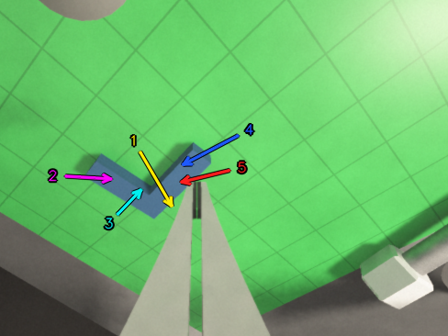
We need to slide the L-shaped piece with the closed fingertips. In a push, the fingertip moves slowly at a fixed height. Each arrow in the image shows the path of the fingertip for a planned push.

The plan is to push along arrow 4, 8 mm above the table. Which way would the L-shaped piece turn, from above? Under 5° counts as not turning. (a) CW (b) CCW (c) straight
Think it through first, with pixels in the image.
The push goes from [237, 135] to [183, 164].
In the image, it goes mostly left.
The center of mass is at [151, 182].
The push's line passes through the center of mass.
Pushing left, through the center of mass, slides it with almost no turn.
Answer: c
